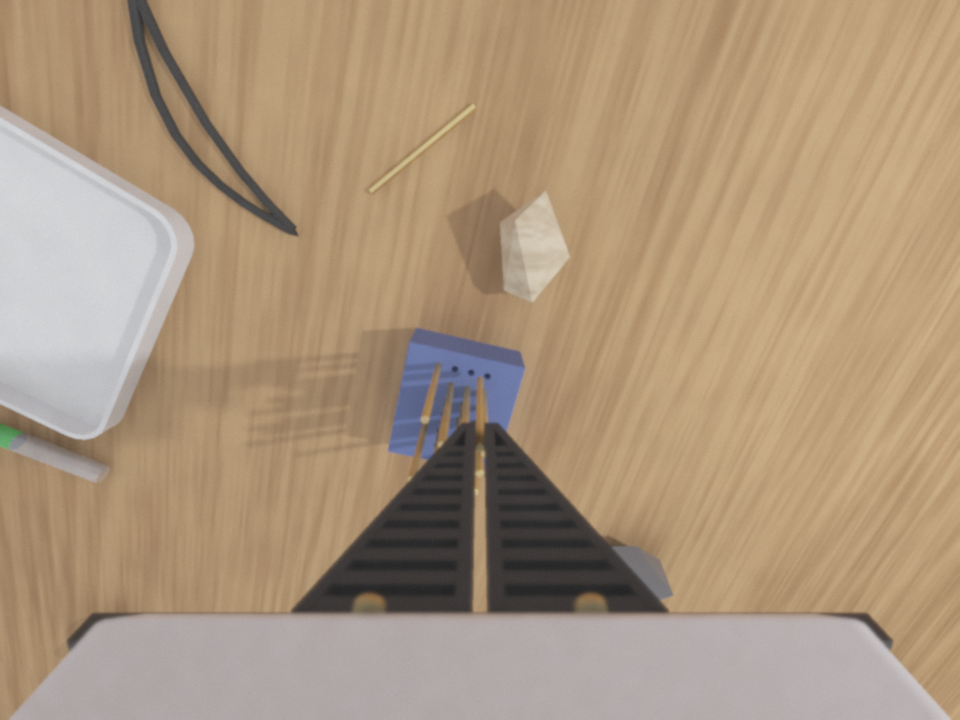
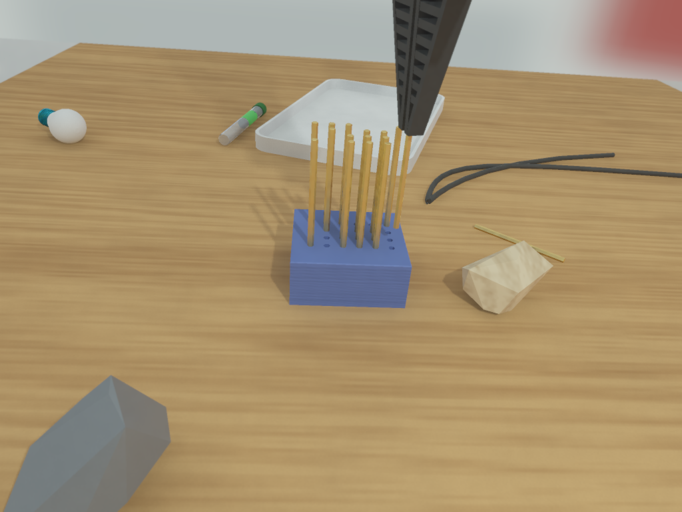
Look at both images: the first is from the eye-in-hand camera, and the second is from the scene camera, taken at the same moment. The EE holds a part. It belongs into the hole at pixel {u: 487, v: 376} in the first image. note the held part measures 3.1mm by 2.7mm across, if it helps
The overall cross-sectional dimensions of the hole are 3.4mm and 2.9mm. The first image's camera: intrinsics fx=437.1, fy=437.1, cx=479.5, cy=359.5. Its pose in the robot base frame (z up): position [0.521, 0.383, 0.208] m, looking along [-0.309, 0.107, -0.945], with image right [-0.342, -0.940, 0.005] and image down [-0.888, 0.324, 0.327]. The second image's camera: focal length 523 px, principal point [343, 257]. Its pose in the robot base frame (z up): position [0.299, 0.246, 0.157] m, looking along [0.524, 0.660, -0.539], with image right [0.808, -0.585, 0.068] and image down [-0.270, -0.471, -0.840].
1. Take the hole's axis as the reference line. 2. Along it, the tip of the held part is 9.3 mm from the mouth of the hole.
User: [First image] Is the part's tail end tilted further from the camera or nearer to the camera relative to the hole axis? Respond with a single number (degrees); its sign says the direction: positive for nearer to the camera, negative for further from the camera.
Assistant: 0
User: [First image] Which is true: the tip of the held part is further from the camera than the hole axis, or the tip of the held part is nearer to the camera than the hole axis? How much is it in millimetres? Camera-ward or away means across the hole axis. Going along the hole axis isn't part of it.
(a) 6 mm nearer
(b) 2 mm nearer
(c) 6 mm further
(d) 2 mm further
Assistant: b
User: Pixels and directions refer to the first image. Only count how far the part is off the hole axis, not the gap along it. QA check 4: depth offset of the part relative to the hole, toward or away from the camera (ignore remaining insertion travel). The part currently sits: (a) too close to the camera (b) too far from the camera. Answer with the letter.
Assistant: a
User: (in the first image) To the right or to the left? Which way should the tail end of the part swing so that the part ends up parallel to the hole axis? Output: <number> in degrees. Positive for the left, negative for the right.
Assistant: 0
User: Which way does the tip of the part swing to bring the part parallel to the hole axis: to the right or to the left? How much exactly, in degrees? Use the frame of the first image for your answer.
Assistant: 0°
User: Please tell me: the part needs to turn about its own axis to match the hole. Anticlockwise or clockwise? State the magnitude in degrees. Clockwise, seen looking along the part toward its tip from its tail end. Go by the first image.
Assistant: Unclear from this view: probably between 18° clockwise and 19° anticlockwise. I'd look again from closer, or from another side.
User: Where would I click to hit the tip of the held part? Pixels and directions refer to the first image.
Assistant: [480, 379]
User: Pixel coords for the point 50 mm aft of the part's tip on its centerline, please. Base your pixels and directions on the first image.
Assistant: [480, 436]
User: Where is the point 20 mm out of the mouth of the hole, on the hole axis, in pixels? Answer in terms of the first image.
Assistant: [488, 394]
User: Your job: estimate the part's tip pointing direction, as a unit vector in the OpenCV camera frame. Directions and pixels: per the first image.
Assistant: [0.00, -0.32, 0.95]
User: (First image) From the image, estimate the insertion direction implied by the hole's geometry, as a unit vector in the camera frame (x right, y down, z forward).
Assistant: [-0.01, -0.33, 0.95]
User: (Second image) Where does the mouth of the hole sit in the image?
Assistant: [391, 248]
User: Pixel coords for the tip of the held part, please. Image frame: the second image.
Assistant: [396, 227]
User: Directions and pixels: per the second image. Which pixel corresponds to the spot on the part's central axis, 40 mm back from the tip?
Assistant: [407, 149]
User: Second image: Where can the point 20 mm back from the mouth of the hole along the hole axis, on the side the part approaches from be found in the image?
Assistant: [396, 211]
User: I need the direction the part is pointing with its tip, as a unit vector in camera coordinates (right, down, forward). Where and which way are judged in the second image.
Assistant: [-0.07, 0.84, 0.53]
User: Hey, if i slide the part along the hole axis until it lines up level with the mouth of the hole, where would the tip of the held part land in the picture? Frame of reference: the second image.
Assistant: [393, 244]
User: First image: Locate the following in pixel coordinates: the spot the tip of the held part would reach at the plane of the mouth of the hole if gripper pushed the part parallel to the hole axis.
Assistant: [480, 371]
